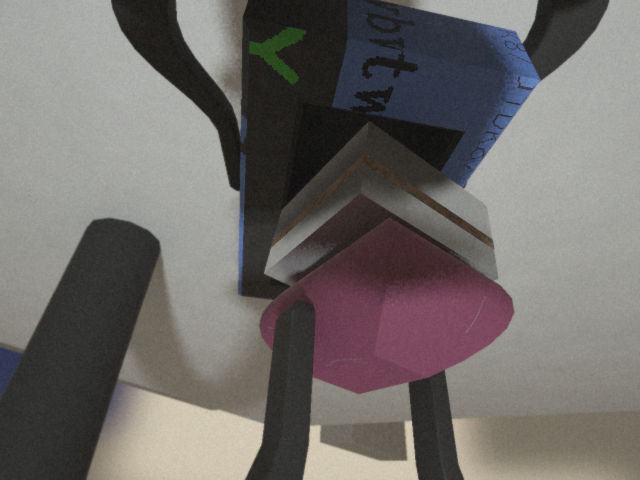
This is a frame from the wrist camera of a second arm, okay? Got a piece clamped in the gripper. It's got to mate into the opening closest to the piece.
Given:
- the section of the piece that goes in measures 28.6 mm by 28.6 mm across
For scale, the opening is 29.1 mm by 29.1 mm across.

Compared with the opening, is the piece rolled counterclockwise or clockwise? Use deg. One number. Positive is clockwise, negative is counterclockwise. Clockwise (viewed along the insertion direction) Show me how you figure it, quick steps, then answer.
Across its leading end, its midline runs from (323, 168) to (426, 232)
Matched to the opening, that would run from (312, 187) to (442, 218)
So it's rolled about 23° clockwise
Answer: 23
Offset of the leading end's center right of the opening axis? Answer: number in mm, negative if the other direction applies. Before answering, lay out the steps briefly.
Leading end at (378, 203), opening at (360, 176)
Gap along the axis ≈ 7.0 mm
Pushed straight in, it lands at (376, 177)
Its miss has a component of 15.6 px right
Scale that way ≈ 4.76 px/mm
Offset = 15.6 / 4.76 = 3.3 mm
Answer: 3.3
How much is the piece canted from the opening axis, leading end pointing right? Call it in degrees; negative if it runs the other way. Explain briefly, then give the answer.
Leading end at (378, 203)
30 mm back along its center line: (367, 344)
If it were straight, that would be at (387, 349)
The difference has a component of 19.3 px left
At about 6.52 px/mm, that's 19.3 / 6.52 = 3.0 mm
Its back end leans asin(3.0 / 30) = 6° that way, so its leading end points right
Answer: 6
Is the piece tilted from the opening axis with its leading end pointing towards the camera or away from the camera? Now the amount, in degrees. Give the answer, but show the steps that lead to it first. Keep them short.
Leading end at (378, 203)
30 mm back along its center line: (367, 344)
If it were straight, that would be at (387, 349)
The difference has a component of 3.5 px towards the camera
At about 2.24 px/mm, that's 3.5 / 2.24 = 1.6 mm
Its back end leans asin(1.6 / 30) = 3° that way, so its leading end points away from the camera
Answer: Away, 3 deg
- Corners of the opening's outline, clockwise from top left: (303, 106), (457, 135), (402, 227), (285, 209)
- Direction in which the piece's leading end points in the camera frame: [0.15, -0.79, 0.60]
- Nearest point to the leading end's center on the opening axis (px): (361, 202)
